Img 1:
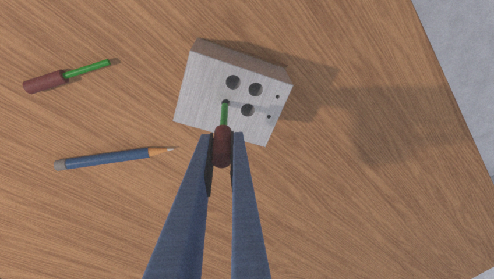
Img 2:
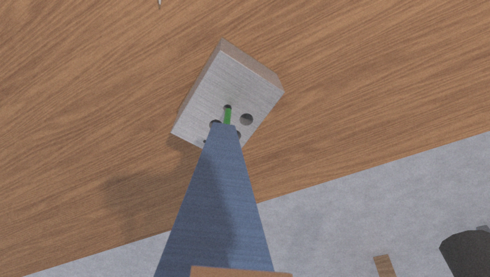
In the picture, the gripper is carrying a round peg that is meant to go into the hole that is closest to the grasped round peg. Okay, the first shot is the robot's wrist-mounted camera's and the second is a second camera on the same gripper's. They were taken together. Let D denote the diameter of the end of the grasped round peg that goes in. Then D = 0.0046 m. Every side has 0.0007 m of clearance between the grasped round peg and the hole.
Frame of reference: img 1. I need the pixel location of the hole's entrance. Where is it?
x=225, y=103
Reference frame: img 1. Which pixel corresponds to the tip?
x=224, y=105
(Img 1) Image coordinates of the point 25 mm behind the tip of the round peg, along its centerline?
x=223, y=123
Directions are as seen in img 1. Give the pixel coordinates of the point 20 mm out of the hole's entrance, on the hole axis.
x=225, y=115
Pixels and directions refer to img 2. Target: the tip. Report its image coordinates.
x=228, y=111
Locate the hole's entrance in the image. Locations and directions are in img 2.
x=227, y=108
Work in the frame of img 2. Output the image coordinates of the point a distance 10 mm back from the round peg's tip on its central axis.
x=227, y=117
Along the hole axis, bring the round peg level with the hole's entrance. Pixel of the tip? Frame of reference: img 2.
x=228, y=108
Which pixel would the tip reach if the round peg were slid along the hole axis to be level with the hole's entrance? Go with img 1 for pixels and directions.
x=225, y=102
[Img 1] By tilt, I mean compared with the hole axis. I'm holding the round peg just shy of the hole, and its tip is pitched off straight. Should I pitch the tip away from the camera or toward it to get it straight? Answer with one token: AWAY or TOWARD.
AWAY
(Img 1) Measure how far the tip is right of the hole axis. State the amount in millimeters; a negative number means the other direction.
-1
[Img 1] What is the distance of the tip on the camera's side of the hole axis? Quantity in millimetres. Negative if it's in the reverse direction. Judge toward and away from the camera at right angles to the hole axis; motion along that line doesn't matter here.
0
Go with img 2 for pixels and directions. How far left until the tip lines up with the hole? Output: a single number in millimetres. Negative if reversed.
1
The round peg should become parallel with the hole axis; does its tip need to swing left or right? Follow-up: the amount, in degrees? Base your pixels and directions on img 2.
3° left
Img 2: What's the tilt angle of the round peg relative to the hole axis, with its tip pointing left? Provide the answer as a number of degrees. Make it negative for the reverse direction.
-3
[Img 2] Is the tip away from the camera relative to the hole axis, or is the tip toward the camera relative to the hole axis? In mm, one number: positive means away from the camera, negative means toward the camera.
0
